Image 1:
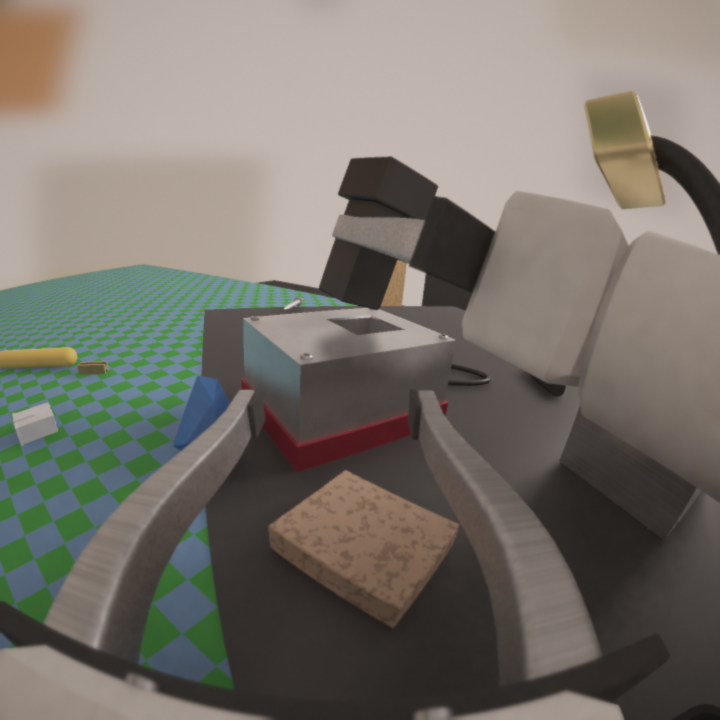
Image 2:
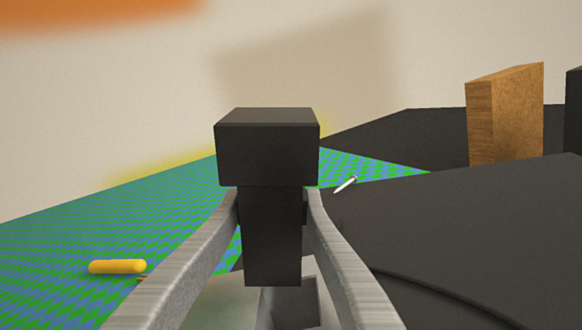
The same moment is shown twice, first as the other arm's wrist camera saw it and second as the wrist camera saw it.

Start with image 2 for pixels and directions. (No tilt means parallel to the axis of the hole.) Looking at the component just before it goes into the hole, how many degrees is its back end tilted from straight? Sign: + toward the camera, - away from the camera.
+8°
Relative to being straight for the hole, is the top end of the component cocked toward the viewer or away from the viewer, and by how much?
Toward the viewer, 8°
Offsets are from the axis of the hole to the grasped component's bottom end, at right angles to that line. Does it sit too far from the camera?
Yes.
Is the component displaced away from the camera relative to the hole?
Yes
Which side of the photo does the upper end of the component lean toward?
The right.
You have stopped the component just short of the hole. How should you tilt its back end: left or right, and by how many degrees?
Left, 13°
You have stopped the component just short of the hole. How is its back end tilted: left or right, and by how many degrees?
Right, 13°
